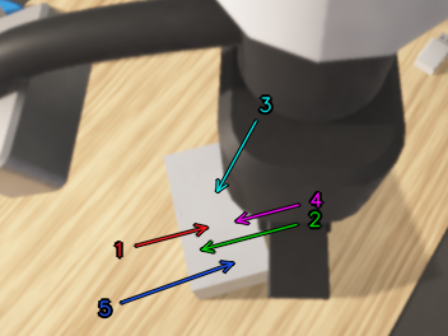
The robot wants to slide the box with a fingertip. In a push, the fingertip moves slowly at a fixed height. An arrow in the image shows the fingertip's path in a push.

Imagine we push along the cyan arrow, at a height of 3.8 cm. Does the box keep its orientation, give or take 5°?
No
